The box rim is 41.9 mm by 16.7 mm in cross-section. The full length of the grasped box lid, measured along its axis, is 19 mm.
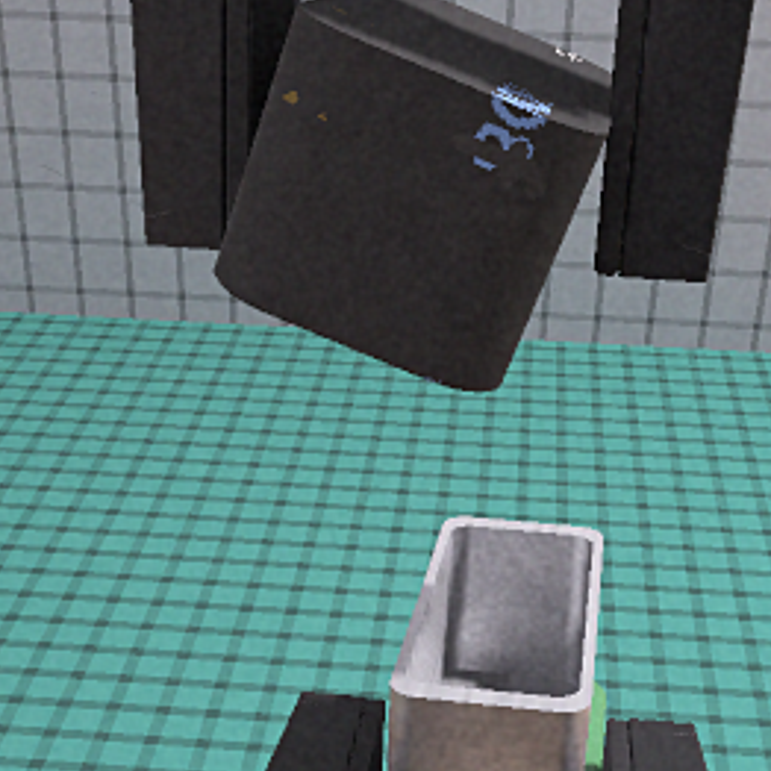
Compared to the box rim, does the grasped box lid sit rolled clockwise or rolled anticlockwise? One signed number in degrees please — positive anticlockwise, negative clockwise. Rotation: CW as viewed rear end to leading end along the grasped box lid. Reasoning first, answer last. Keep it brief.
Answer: Across its leading end, its midline runs from (270, 223) to (519, 326)
Matched to the box rim, that would run from (270, 223) to (519, 326)
So it's rolled about 0°
Answer: 0
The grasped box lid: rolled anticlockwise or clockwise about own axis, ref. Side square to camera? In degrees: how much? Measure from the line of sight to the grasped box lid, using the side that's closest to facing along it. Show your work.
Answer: Across its leading end, its midline runs from (270, 223) to (519, 326)
Square to the camera, that would run from (269, 224) to (519, 324)
So it's rolled about 4° clockwise
Answer: clockwise, 4°
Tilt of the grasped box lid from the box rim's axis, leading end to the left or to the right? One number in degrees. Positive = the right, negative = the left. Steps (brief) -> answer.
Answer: Leading end at (395, 275)
10 mm back along its center line: (438, 160)
If it were straight, that would be at (399, 151)
The difference has a component of 38.9 px to the right
At about 12.28 px/mm, that's 38.9 / 12.28 = 3.2 mm
Its rear end leans asin(3.2 / 10) = 19° that way, so its leading end points to the left
Answer: -19
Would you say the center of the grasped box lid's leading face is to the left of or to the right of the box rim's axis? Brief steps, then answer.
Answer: Leading end at (395, 275), box rim at (508, 601)
Gap along the axis ≈ 29.7 mm
Pushed straight on, it lands at (383, 596)
Its miss has a component of 125.5 px to the left
Scale that way ≈ 10.74 px/mm
Offset = 125.5 / 10.74 = 11.7 mm
Answer: left
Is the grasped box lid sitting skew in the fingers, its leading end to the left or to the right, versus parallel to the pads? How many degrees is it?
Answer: left, 19°
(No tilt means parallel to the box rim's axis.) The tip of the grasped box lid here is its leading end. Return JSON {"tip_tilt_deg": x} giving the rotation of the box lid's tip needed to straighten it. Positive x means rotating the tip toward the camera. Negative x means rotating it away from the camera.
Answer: {"tip_tilt_deg": 2}
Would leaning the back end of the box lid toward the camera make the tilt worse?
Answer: Yes
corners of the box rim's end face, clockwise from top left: (446, 514), (604, 528), (590, 715), (385, 693)
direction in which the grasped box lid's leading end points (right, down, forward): [-0.35, 0.81, 0.47]
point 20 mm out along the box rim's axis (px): (524, 392)
